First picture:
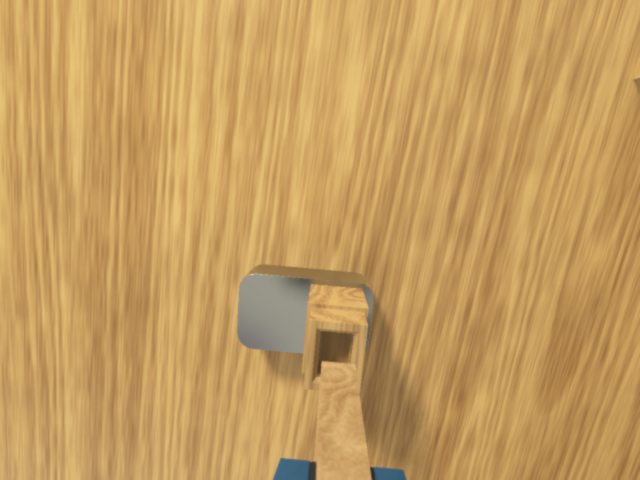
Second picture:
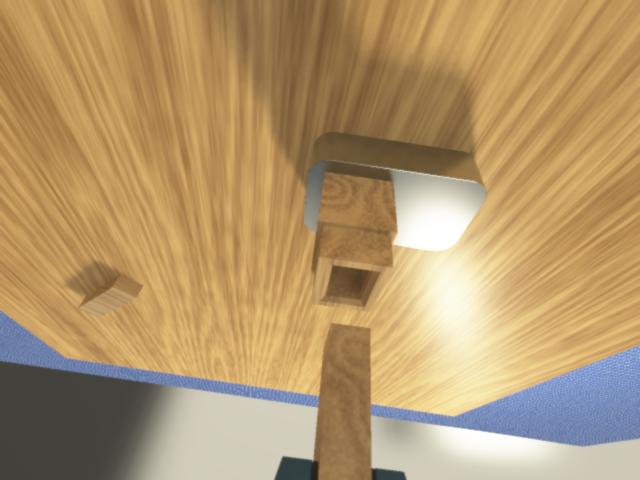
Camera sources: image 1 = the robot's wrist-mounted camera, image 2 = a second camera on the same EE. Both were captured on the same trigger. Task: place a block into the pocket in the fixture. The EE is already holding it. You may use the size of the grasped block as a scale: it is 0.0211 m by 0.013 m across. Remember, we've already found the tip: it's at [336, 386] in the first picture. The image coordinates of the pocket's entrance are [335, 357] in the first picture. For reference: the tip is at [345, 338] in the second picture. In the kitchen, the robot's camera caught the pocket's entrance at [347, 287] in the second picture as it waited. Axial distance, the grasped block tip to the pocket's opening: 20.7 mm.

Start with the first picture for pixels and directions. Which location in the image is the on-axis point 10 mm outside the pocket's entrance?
[335, 370]

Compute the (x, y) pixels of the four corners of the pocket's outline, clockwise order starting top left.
[320, 332], [354, 335], [349, 382], [316, 379]

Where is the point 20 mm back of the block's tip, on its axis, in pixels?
[337, 425]

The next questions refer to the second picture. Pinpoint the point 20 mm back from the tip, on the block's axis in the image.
[342, 400]

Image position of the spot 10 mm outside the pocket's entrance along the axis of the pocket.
[346, 310]

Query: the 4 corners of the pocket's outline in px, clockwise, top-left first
[332, 268], [373, 274], [360, 304], [324, 299]

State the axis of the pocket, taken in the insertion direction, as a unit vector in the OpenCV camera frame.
[0.10, -0.76, 0.64]

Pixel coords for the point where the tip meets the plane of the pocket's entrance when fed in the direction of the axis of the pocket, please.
[347, 287]

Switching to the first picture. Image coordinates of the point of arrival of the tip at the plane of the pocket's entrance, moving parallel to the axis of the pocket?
[335, 358]

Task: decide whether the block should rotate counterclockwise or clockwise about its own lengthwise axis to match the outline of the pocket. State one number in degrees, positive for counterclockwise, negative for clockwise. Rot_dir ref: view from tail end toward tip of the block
0.0

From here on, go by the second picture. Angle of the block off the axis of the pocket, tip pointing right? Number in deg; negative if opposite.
-0.1
